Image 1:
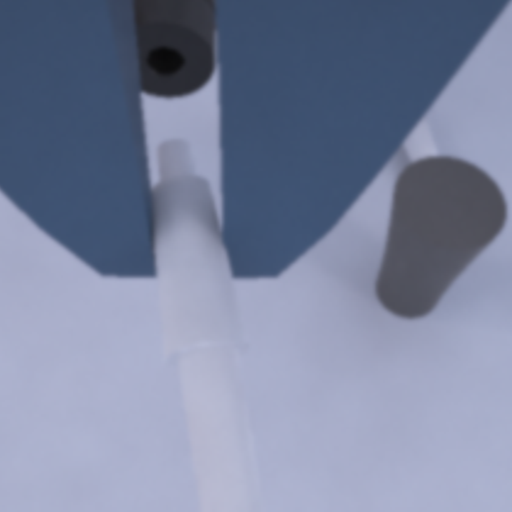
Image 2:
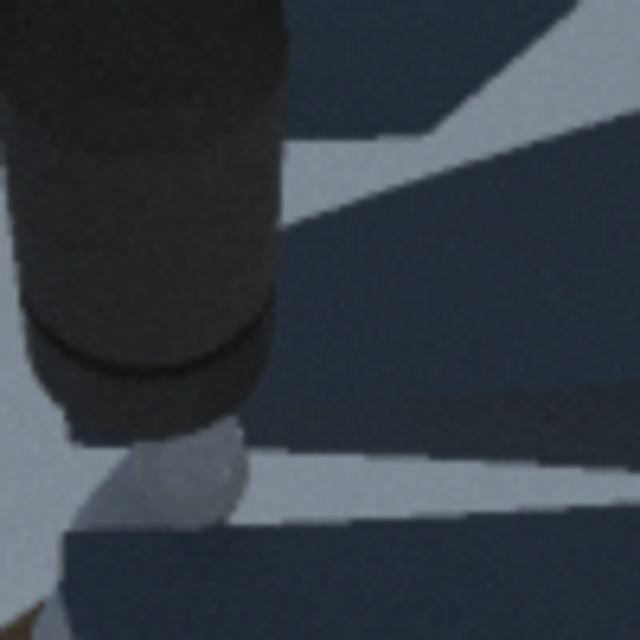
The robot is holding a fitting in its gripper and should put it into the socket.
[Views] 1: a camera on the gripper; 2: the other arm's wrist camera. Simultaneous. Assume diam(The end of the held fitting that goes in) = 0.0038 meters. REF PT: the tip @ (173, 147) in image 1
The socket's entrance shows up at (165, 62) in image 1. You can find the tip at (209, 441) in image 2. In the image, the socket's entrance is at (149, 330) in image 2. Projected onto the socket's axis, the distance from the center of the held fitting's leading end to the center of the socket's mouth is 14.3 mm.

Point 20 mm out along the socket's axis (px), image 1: (158, 210)
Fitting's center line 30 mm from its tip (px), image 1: (219, 428)
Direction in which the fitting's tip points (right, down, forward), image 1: [-0.16, -0.97, 0.20]
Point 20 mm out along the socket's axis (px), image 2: (156, 515)
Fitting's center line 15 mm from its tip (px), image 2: (158, 516)
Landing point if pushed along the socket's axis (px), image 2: (211, 301)
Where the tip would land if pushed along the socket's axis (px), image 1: (177, 42)
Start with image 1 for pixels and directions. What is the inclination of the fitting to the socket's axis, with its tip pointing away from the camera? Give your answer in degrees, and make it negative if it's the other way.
-10
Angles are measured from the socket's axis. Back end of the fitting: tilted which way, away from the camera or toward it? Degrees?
Away from the camera, 10°
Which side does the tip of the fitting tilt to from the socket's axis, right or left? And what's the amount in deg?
Left, 11 degrees
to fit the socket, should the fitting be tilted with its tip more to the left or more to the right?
right
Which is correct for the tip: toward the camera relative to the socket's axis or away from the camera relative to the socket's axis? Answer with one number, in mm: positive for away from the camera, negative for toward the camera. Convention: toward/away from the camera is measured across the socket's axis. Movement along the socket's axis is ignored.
-2.9
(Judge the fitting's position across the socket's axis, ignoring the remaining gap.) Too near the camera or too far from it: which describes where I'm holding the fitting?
Too near the camera.
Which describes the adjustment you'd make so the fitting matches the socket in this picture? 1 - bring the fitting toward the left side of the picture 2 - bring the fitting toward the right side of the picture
1
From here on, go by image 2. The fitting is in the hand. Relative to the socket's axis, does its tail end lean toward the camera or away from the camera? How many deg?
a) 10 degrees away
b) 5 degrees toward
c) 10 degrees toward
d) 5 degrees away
a
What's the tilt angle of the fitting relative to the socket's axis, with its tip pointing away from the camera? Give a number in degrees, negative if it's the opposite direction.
-10
